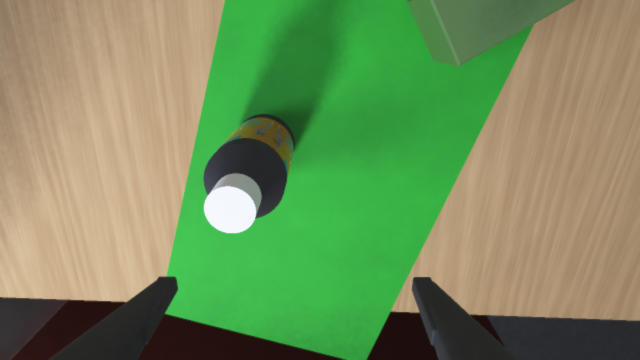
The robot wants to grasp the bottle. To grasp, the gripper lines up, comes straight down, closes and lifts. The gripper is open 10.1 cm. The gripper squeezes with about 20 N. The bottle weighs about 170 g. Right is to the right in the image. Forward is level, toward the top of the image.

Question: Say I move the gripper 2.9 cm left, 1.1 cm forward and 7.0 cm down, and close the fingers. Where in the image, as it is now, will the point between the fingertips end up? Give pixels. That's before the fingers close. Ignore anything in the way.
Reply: (254, 194)

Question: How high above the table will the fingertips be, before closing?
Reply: 11.1 cm

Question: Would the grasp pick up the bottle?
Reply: Yes
